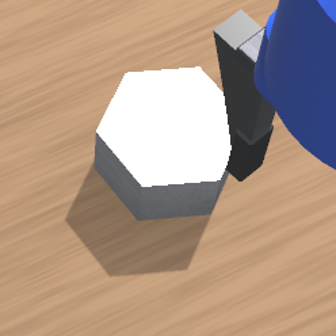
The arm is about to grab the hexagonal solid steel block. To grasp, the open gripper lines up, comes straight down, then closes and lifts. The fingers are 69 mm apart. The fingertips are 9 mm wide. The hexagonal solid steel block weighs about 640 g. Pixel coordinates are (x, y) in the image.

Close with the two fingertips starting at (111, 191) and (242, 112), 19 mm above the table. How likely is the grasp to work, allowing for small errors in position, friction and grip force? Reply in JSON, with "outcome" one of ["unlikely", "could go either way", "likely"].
{"outcome": "likely"}
